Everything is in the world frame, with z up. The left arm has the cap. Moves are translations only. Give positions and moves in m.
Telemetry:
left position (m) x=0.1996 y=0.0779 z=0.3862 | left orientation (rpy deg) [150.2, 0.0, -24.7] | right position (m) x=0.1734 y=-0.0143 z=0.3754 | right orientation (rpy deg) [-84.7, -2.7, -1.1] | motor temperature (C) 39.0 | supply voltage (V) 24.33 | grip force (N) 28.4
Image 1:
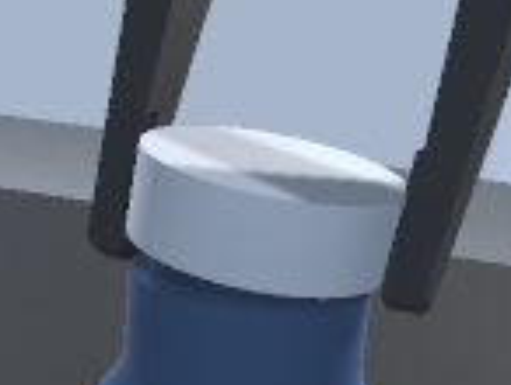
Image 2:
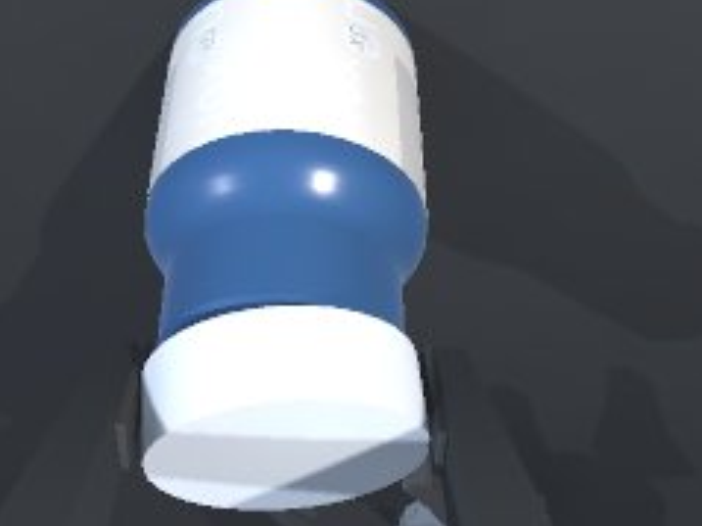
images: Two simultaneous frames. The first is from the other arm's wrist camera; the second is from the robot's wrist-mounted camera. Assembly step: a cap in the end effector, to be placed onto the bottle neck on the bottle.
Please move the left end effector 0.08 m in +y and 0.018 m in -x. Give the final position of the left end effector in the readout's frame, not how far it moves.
x=0.1816 y=0.1579 z=0.3862
